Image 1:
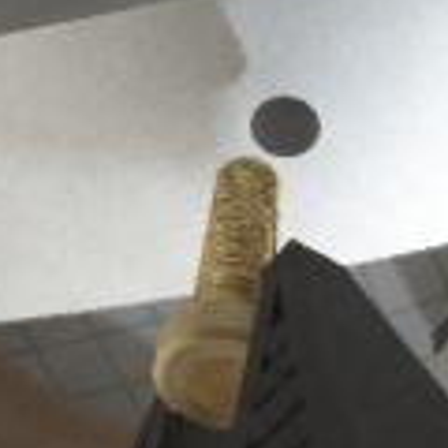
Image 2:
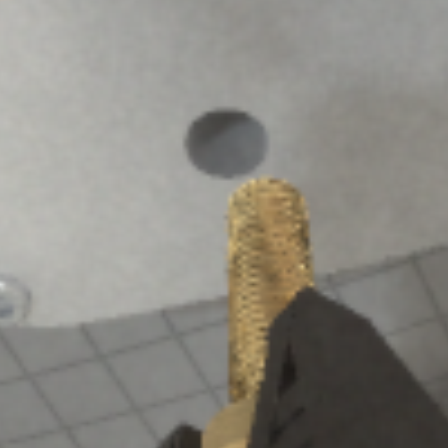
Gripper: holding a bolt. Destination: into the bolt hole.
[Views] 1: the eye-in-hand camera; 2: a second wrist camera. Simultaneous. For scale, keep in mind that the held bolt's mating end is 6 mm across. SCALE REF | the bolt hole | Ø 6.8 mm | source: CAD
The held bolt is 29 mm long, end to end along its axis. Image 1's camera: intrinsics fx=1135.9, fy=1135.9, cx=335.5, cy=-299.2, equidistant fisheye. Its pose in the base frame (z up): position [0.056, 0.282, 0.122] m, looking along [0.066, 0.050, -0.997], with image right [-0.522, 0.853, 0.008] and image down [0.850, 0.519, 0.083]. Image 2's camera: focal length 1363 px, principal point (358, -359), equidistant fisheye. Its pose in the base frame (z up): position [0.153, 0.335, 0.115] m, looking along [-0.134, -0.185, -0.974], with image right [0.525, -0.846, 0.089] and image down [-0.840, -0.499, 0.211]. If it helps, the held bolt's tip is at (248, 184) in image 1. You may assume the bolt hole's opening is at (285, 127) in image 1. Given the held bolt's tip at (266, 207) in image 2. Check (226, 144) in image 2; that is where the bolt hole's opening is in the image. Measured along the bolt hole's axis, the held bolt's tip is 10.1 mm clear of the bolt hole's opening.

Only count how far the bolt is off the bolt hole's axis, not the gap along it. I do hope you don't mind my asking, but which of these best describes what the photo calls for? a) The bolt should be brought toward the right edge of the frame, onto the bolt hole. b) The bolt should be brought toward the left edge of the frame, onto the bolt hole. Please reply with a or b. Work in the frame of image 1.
a

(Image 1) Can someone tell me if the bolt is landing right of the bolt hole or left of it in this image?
It's landing left of it.

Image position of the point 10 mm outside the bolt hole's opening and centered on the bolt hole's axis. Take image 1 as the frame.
(281, 176)

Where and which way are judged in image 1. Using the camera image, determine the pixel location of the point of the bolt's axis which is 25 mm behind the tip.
(226, 351)

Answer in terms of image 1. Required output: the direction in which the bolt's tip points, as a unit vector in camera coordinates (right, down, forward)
[-0.01, -0.08, 1.00]

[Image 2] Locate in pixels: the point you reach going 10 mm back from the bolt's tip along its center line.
(271, 292)

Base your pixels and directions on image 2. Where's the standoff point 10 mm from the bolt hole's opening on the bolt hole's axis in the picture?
(227, 216)

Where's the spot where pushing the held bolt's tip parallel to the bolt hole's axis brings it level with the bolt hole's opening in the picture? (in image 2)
(262, 135)

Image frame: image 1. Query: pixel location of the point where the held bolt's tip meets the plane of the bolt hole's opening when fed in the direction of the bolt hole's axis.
(255, 134)
